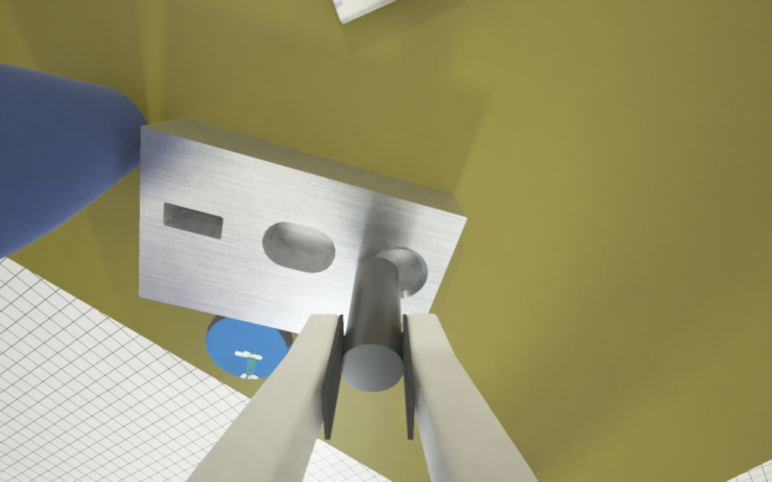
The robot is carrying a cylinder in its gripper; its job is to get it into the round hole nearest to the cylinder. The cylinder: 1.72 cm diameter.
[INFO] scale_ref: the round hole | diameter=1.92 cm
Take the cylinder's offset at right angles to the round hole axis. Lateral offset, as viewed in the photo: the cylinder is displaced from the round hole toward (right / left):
Left
